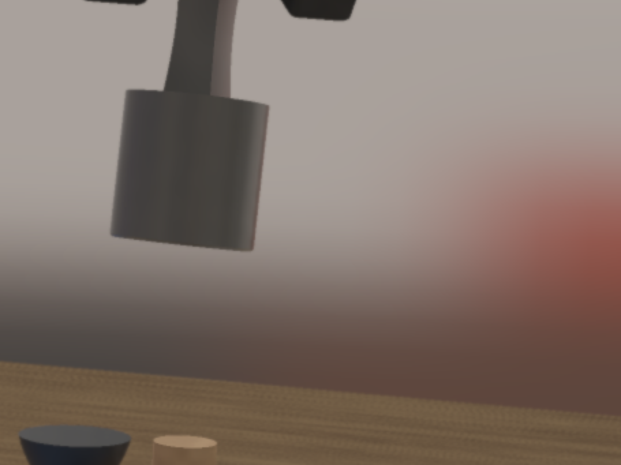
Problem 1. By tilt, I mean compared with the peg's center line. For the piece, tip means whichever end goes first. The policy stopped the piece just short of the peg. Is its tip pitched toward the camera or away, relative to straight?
Its tip is pitched toward the camera.
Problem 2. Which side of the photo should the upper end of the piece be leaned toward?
The left.
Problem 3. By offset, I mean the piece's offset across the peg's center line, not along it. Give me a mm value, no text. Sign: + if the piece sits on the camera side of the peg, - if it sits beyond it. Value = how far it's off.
-4.0
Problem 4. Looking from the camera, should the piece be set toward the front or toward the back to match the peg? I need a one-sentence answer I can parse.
It should be set toward the front.
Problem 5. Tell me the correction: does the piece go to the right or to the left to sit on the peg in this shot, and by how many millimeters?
To the right, 1.4 millimeters
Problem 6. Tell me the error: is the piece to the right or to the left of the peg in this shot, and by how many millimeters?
To the left, 1.4 millimeters
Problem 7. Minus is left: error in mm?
-1.4 mm
